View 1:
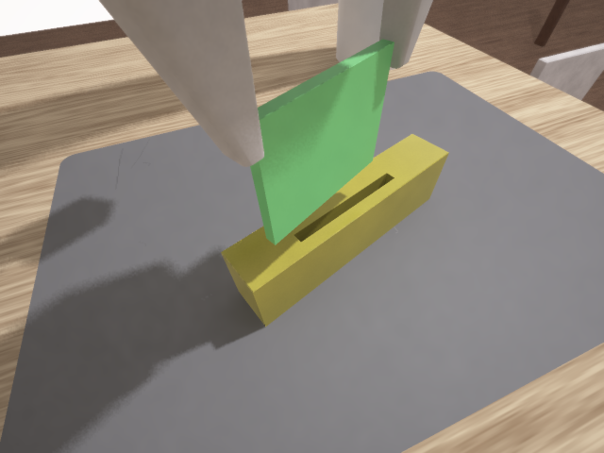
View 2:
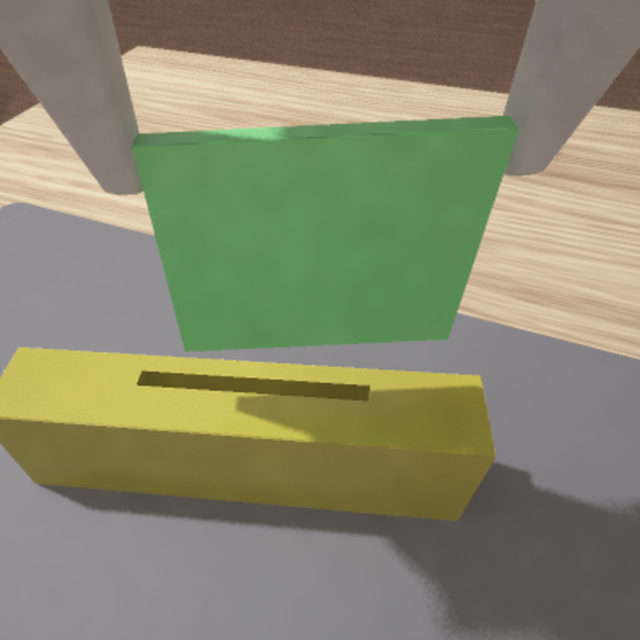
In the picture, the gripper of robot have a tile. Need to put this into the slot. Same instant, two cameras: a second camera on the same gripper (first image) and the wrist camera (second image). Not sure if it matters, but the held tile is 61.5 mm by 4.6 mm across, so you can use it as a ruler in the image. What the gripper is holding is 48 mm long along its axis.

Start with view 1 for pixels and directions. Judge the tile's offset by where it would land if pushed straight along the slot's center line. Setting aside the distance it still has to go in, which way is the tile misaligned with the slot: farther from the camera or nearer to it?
Nearer
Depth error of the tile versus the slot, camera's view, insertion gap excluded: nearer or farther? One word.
nearer
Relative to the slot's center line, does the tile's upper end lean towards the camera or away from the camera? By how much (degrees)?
0°
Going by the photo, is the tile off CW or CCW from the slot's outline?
It's off 8° CCW.
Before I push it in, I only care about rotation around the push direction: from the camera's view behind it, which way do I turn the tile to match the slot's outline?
Clockwise
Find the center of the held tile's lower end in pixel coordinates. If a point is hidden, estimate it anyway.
[325, 195]
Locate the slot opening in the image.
[348, 204]
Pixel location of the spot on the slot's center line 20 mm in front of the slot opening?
[351, 171]
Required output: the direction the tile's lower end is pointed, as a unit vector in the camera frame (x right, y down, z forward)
[0.03, 0.62, 0.78]
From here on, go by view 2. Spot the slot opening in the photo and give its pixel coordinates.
[252, 385]
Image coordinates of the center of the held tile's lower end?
[315, 339]
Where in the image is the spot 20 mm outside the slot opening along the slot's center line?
[245, 331]
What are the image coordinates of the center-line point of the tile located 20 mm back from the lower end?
[318, 270]
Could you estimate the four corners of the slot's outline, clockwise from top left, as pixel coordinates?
[141, 370], [370, 385], [370, 401], [136, 385]
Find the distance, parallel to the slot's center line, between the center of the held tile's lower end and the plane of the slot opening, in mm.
17.3 mm
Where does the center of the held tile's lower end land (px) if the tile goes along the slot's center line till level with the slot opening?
[313, 385]
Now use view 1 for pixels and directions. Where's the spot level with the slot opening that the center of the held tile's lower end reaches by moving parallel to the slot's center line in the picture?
[324, 223]
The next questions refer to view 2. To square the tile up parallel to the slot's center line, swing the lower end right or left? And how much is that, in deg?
0°
